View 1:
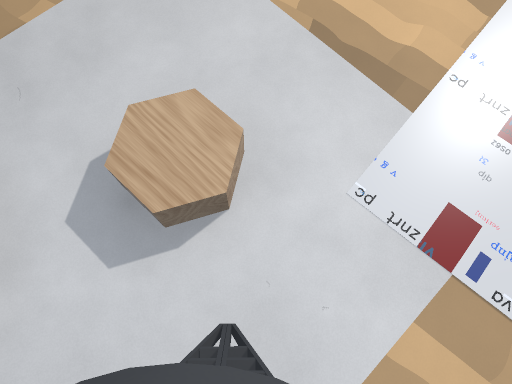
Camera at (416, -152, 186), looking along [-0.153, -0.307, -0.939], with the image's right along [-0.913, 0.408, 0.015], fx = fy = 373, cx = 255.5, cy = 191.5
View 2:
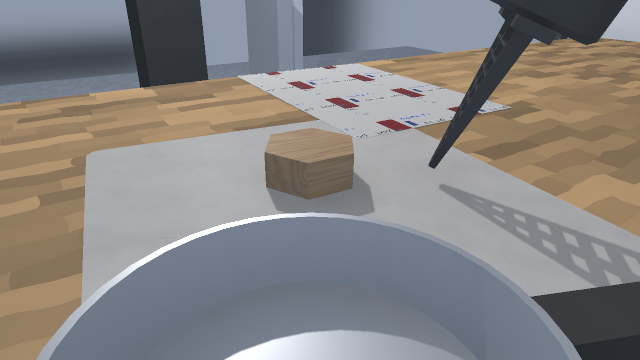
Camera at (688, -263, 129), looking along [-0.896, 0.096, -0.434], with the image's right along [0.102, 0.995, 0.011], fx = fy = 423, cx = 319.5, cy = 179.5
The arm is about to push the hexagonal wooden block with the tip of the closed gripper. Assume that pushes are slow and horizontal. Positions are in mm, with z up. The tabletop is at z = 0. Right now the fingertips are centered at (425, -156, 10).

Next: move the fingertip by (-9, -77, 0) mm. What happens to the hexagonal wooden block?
It slides along with almost no turn.

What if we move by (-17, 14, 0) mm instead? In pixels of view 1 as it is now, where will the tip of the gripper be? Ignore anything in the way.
(275, 343)
